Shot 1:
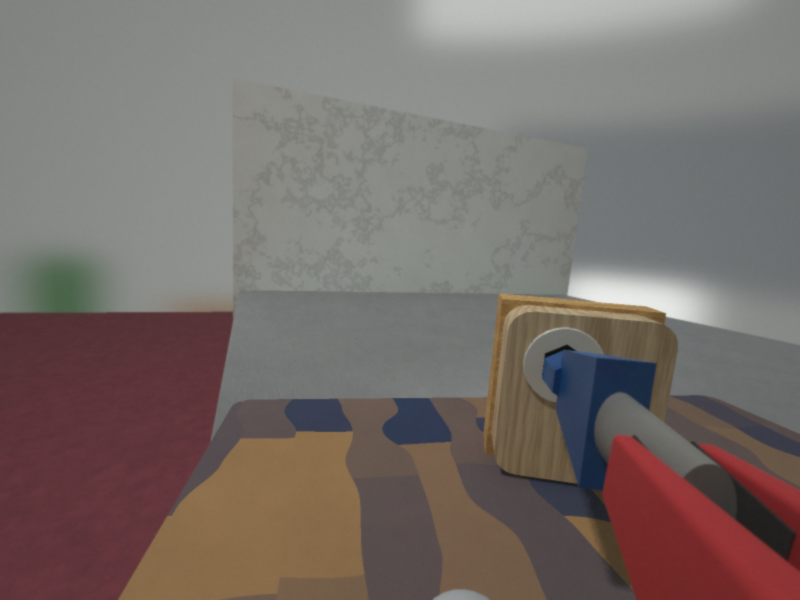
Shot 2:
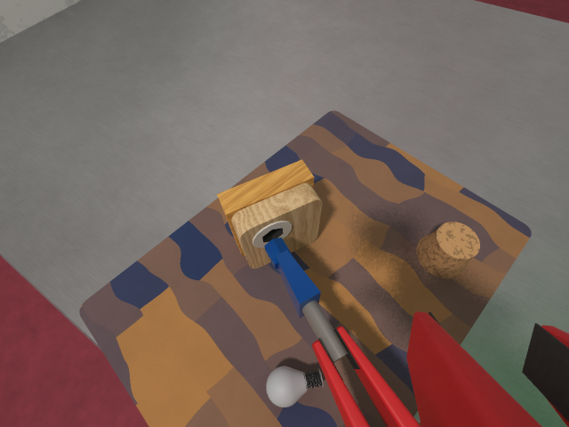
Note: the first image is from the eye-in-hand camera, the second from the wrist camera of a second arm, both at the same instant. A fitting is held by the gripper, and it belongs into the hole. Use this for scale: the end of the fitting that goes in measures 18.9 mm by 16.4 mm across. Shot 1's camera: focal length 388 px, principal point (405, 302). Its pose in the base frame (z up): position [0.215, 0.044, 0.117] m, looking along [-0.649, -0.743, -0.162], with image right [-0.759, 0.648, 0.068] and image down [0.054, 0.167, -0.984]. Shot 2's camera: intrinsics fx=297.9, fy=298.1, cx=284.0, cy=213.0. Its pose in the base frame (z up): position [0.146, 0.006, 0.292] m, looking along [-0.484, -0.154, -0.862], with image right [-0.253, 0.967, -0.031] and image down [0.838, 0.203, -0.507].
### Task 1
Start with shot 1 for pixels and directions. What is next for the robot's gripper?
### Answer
Swing the fitting's back end 2° to the left, pivoting on its leading end. Shift the fitting 0.0032 m to the right. Then guide it straight in.
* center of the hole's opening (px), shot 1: (564, 366)
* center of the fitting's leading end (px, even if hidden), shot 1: (560, 369)
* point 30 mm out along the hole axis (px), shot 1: (582, 390)
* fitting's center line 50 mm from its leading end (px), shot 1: (604, 414)
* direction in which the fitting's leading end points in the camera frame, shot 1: [0.11, -0.12, 0.99]
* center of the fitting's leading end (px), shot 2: (273, 243)
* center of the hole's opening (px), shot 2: (272, 235)
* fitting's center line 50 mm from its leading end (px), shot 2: (303, 295)
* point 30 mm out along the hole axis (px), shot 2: (288, 264)
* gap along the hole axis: 0.0076 m
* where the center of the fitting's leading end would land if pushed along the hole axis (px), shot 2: (269, 236)
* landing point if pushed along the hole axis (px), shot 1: (557, 364)

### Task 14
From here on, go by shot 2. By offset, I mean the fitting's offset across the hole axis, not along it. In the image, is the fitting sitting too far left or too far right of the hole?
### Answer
Left

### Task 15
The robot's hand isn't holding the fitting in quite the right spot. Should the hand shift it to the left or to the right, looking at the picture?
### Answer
It should shift it to the right.
